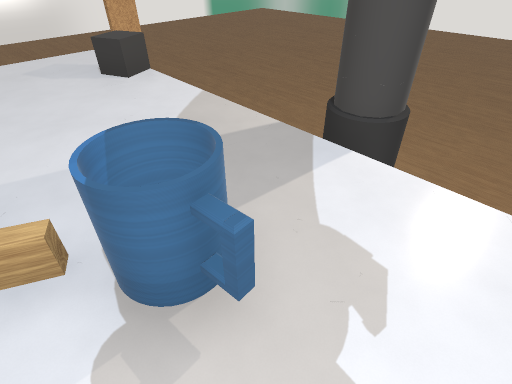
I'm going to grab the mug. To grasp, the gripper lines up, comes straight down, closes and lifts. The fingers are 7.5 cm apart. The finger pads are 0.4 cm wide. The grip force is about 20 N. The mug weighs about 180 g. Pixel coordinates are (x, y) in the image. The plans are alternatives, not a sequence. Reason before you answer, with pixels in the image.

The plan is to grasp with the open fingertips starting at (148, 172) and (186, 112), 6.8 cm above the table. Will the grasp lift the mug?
Way in: clear.
The fingers overlap it by 1.1 cm from their tips.
Width at the pads: 0.3 cm
Once gripped, the pads press on it head-on.
Weight: about 180 g
Center of mass: (172, 221), 3.8 cm horizontally from the middle of where it's gripped
The pads can hold that.
Answer: Yes.

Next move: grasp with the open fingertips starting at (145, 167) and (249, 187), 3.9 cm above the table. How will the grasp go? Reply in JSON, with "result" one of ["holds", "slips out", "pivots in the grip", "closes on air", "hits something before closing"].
Way in: clear.
The fingers overlap it by 4.0 cm from their tips.
They meet a corner or a slope.
That's too steep for friction to hold.
Answer: {"result": "slips out"}

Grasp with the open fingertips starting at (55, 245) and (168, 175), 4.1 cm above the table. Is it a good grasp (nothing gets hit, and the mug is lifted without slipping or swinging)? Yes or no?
Way in: a finger hits the mug at (155, 119).
Answer: No

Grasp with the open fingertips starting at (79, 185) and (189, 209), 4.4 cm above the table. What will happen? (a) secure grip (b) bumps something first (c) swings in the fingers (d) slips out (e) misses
Way in: clear.
The fingers overlap it by 3.6 cm from their tips.
Width at the pads: 0.3 cm
Once gripped, the pads press on it head-on.
Weight: about 180 g
Center of mass: (172, 221), 4.0 cm horizontally from the middle of where it's gripped
The pads can hold that.
Answer: a

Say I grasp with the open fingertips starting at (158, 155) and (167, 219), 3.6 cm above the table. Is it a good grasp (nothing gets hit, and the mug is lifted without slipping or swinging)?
Way in: clear.
The fingers overlap it by 4.4 cm from their tips.
Width at the pads: 0.2 cm
Once gripped, the pads press on it head-on.
Weight: about 180 g
Center of mass: (172, 221), 4.0 cm horizontally from the middle of where it's gripped
The pads can hold that.
Answer: Yes.
